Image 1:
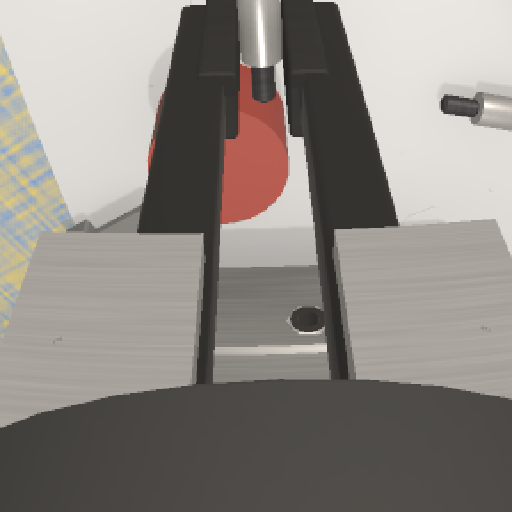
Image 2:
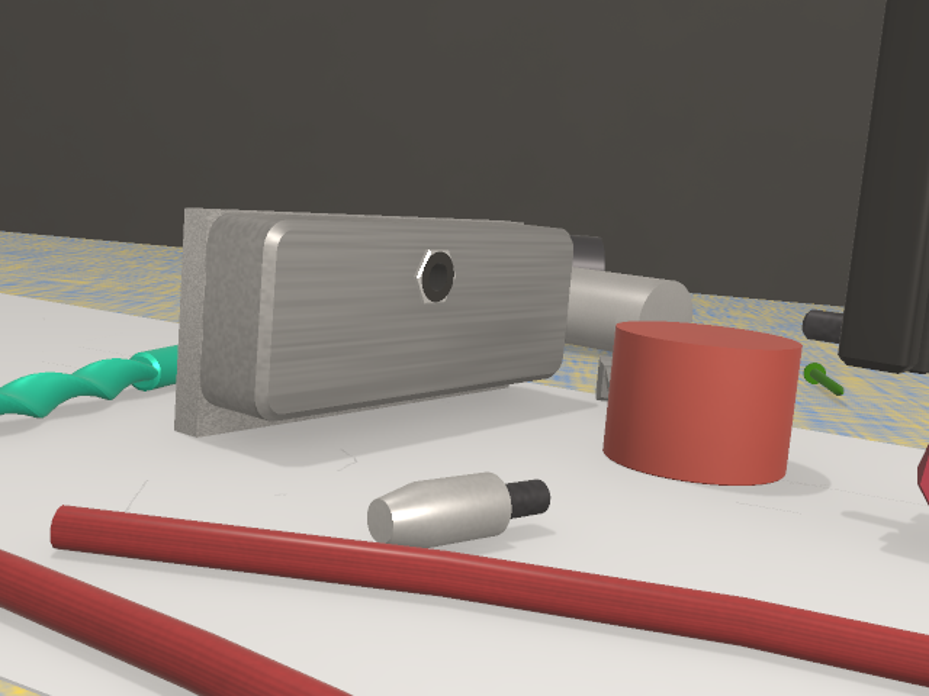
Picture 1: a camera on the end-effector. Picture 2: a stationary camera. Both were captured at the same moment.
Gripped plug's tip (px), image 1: [264, 98]
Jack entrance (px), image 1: [308, 319]
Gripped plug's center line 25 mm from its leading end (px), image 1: [258, 1]
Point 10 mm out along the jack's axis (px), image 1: [309, 295]
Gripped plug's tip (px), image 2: [806, 323]
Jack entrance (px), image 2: [438, 276]
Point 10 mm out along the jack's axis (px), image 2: [475, 282]
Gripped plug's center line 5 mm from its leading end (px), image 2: [833, 327]
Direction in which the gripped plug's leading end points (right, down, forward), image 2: [-0.81, -0.15, 0.57]
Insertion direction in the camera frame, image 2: [-0.79, -0.16, 0.59]
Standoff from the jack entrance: 76.1 mm
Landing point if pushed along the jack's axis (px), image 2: [472, 274]
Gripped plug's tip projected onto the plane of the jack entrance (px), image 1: [267, 321]
